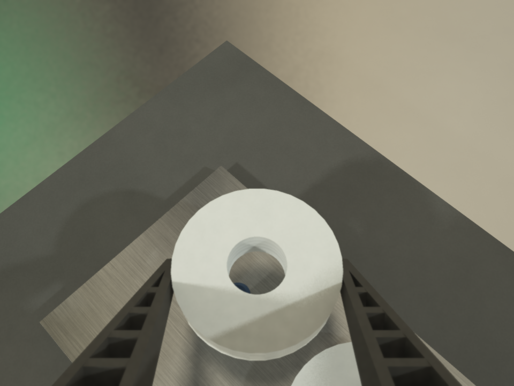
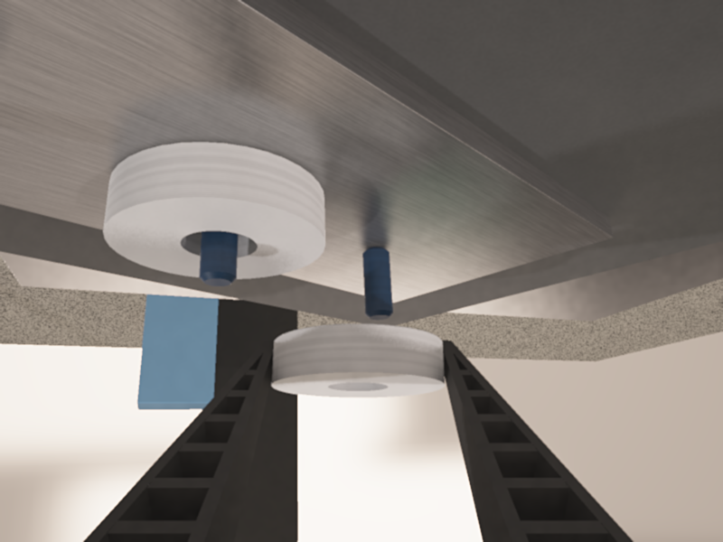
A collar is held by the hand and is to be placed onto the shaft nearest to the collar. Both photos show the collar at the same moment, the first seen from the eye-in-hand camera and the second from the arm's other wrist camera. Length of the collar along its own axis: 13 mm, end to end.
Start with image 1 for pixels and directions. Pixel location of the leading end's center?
(256, 277)
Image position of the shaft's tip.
(237, 293)
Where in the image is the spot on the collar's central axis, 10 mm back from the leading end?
(256, 267)
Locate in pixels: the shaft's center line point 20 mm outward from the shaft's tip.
(232, 273)
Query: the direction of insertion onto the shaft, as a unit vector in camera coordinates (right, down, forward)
[0.04, 0.47, 0.88]
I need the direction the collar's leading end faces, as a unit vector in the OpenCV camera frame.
[0.00, 0.45, 0.89]
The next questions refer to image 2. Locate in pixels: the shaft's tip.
(379, 317)
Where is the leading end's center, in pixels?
(358, 344)
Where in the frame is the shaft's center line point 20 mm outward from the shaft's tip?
(382, 383)
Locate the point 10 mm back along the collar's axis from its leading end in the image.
(358, 377)
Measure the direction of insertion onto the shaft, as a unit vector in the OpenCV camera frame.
[-0.04, -0.94, 0.33]
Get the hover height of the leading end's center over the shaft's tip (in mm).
7.6
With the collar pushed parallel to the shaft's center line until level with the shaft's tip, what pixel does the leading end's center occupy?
(357, 320)
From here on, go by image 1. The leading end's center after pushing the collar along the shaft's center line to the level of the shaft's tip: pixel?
(257, 285)
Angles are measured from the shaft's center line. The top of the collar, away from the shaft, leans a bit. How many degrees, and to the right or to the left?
2° to the right
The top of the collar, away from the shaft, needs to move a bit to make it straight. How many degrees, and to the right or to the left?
2° to the left
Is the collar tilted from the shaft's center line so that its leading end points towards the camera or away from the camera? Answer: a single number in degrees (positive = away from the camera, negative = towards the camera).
2
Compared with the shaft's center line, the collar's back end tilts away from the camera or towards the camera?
towards
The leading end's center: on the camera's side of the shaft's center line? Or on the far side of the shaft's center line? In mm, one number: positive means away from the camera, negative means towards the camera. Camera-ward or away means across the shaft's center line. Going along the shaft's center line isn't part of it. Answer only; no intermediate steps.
1.5
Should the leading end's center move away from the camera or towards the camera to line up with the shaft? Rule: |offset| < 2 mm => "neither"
neither
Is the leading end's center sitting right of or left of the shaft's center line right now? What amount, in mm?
7.2 mm right
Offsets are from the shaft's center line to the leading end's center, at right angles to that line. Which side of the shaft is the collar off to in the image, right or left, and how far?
Right, 7.2 mm
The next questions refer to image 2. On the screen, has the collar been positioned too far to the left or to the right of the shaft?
It has been positioned too far to the left.
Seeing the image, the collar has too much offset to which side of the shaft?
The left
